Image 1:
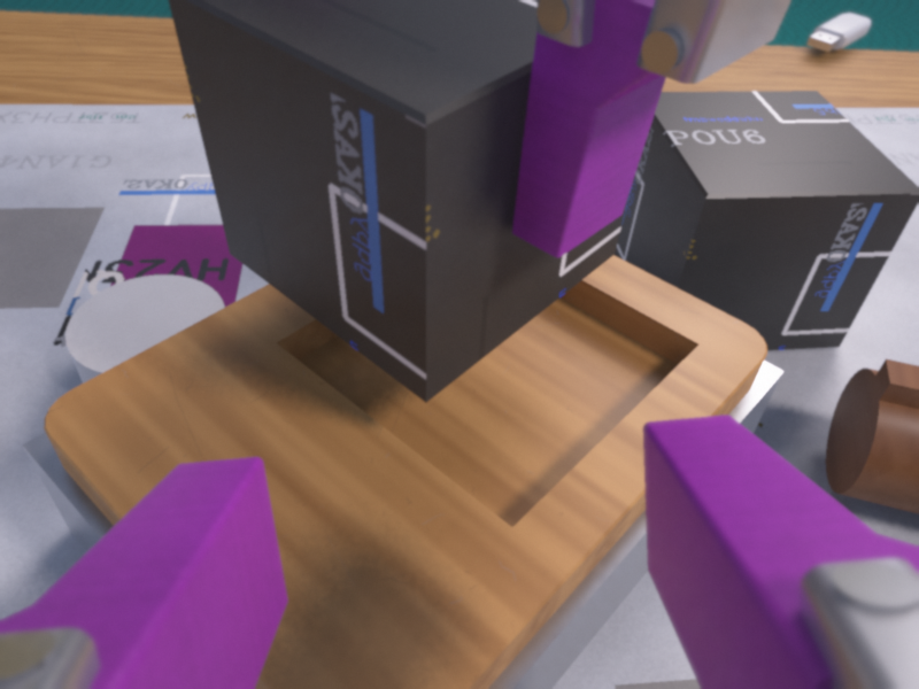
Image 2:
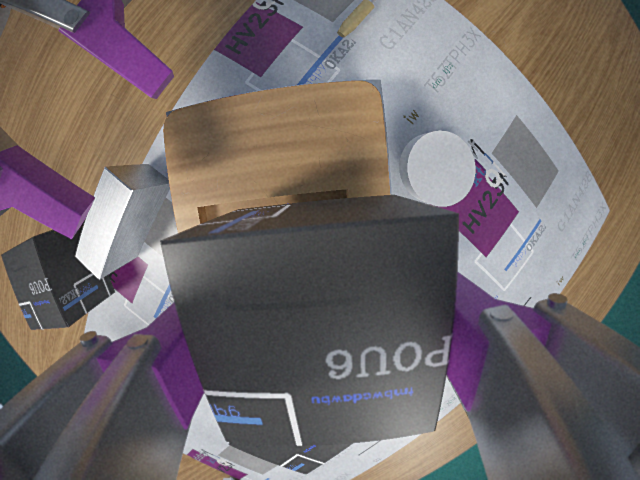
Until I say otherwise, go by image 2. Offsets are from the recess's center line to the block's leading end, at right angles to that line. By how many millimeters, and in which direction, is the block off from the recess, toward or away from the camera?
7 mm toward the camera
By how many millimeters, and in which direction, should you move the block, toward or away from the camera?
7 mm away from the camera
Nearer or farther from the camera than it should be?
nearer
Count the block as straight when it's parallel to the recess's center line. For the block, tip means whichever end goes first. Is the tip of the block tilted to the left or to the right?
The tip is tilted to the right.
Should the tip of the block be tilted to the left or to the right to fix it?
The tip should be tilted to the left.
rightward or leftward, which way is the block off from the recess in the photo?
rightward
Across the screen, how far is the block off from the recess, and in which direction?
17 mm to the right
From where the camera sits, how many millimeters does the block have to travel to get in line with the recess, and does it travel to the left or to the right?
17 mm, to the left
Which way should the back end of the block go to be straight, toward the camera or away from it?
Away from the camera, by 2°.
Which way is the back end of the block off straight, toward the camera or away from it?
Toward the camera, by 2°.
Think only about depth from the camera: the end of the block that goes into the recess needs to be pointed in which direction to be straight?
Toward the camera
